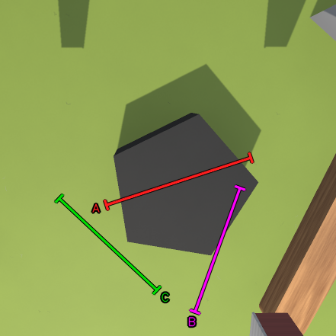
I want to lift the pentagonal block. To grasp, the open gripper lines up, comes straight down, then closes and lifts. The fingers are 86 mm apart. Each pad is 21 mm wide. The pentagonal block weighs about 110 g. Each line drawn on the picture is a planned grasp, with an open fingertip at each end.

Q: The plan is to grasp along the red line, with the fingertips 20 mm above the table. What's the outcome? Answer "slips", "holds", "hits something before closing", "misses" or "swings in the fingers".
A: holds
